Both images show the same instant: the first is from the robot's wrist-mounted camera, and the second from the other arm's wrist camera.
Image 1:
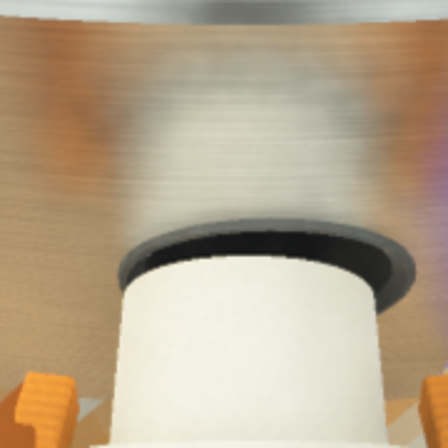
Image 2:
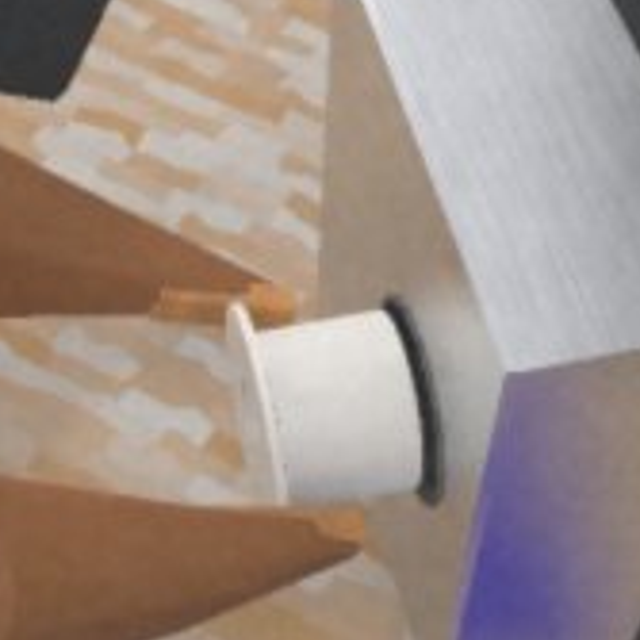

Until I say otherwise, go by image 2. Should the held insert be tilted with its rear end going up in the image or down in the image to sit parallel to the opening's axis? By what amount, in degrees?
0°
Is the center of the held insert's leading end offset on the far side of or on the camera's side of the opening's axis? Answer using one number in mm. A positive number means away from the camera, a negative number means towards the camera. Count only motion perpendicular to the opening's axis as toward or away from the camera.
3.9
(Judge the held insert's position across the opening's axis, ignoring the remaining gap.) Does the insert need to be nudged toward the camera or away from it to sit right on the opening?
Toward it
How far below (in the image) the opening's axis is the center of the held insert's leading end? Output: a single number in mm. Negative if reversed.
-0.8
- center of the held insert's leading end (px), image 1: (248, 306)
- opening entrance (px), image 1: (267, 291)
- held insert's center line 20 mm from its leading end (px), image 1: (248, 422)
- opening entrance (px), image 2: (407, 400)
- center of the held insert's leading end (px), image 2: (395, 399)
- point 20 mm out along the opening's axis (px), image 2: (313, 418)
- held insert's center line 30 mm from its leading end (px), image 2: (256, 426)
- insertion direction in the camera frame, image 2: [0.97, -0.18, 0.16]
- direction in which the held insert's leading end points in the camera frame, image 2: [0.97, -0.18, 0.16]
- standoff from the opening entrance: 1.6 mm
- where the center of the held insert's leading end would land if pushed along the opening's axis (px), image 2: (402, 397)
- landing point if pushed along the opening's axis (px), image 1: (248, 298)
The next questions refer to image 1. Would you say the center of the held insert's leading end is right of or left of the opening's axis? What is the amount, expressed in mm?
left, 2.8 mm
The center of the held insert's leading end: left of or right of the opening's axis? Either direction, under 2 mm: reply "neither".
left
